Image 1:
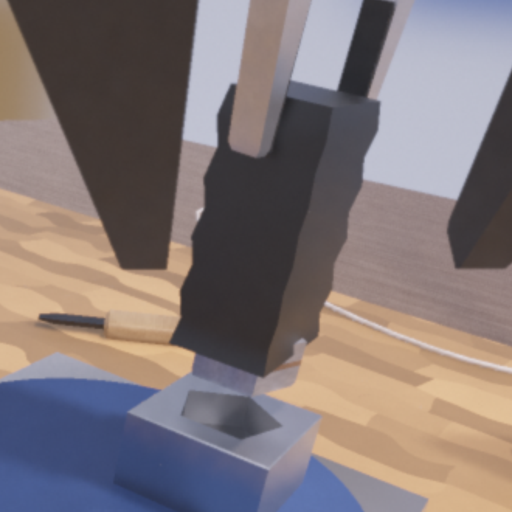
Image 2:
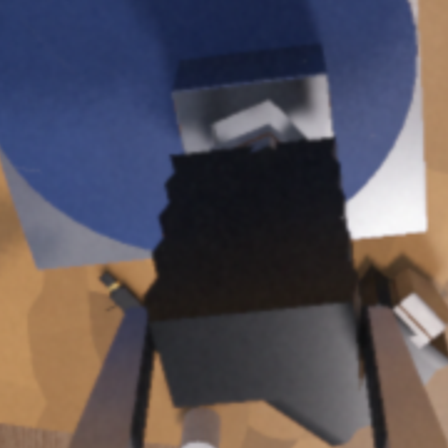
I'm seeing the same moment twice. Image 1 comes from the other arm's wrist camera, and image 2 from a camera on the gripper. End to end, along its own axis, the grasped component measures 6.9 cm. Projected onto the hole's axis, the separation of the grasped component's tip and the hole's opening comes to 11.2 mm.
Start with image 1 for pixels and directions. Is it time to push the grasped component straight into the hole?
Yes. It's lined up and straight, so push it straight in.
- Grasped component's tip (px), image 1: (238,373)
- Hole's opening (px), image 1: (228,413)
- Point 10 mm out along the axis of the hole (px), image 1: (237,378)
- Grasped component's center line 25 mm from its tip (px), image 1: (262,280)
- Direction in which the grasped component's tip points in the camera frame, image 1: [-0.17, 0.88, 0.44]
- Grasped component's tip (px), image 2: (259,169)
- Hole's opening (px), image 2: (258,148)
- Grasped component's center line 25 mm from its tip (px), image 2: (258,225)
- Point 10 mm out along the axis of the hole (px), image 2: (258,167)
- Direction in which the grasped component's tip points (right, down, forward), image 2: [0.00, -0.56, 0.83]
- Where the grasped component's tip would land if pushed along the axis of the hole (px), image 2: (259,148)
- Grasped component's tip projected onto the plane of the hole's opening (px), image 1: (228,412)
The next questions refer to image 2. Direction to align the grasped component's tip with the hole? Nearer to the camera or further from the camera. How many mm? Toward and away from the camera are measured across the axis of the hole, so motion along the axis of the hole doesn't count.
0.0 mm
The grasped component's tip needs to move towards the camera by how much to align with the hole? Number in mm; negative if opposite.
0.0
